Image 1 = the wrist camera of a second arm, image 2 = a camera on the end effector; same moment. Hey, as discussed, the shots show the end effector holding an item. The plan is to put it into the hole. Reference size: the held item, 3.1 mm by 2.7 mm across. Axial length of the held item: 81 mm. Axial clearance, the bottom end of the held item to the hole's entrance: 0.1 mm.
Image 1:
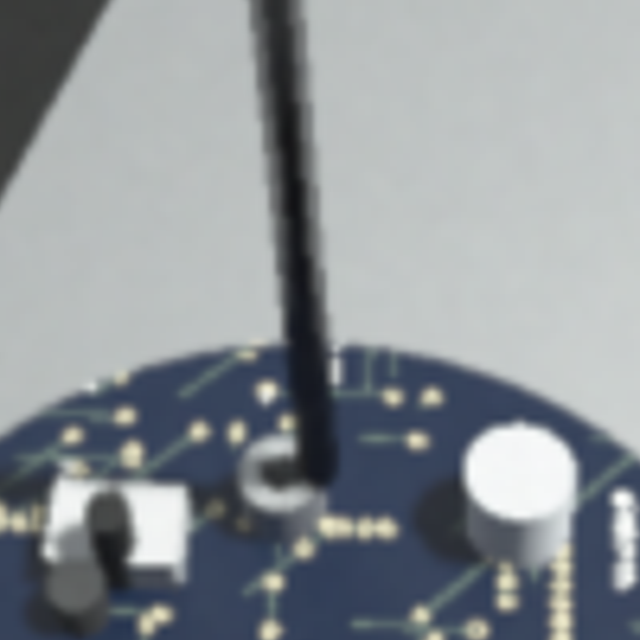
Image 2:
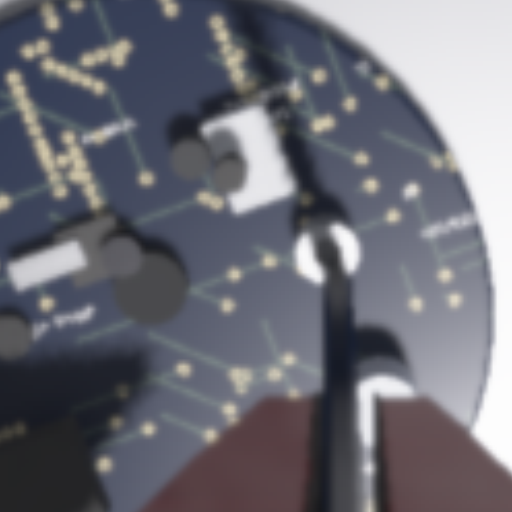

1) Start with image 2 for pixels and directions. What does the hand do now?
Roll the item 21° counterclockwise, as seen from its back end. Shift the item 0.9 mm left and 2.6 mm toward the top of the picture. Then guide it straight in.
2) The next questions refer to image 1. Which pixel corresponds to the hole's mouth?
x=280, y=473
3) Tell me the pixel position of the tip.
x=318, y=474
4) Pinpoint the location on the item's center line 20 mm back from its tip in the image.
x=303, y=308
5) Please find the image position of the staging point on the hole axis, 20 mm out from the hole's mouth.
x=261, y=308
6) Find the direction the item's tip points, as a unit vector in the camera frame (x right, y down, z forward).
[0.09, 0.66, 0.74]
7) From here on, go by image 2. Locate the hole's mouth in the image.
x=327, y=253
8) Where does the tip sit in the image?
x=337, y=278
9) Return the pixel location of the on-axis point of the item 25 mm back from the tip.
x=339, y=350
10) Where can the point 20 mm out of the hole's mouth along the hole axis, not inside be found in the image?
x=328, y=305
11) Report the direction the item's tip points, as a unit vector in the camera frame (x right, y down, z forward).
[-0.01, -0.16, 0.99]
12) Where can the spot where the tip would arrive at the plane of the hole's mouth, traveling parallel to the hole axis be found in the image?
x=337, y=278
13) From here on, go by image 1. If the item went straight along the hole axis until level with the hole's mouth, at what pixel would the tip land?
x=319, y=475
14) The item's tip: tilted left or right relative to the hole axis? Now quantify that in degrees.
0°
